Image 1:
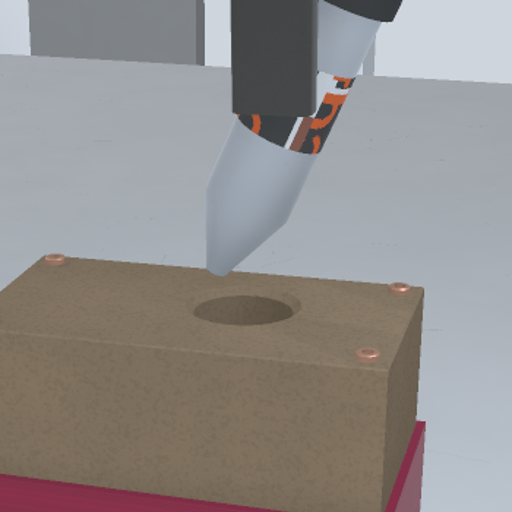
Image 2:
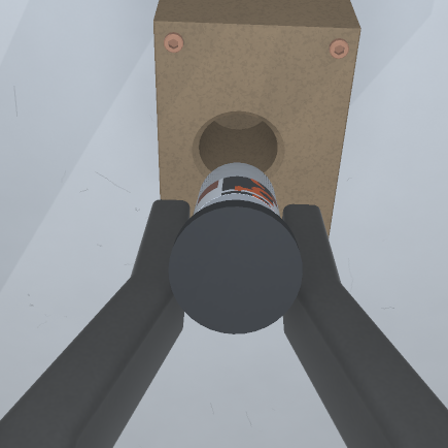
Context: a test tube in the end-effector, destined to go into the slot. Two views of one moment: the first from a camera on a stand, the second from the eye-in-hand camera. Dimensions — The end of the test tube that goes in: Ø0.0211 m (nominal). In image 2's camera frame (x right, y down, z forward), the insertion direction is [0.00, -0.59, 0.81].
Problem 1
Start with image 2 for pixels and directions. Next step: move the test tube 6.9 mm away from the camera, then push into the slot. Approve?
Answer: Not yet. That move goes the wrong way. Tilt the test tube's tail end 23.2° away from the camera, pivoting on its tip. Move the test tube 6.9 mm toward the camera. Then push it straight in.
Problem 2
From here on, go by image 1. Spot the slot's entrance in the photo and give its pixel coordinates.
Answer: (243, 304)
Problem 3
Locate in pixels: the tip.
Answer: (215, 270)
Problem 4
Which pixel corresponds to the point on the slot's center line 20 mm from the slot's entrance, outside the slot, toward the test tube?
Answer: (244, 225)
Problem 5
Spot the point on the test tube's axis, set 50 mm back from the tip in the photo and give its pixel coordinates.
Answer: (301, 83)
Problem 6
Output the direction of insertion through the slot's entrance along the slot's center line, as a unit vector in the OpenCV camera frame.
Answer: [0.02, 0.92, 0.40]
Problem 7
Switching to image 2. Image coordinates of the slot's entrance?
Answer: (238, 152)
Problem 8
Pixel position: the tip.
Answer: (237, 186)
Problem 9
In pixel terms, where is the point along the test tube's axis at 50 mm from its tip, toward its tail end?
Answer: (236, 232)
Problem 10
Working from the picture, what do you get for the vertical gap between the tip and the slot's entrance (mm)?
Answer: 8.2 mm
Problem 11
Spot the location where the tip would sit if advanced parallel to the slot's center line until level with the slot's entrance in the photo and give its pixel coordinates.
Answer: (237, 170)
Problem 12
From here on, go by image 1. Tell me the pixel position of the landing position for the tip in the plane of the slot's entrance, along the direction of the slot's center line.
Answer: (215, 302)
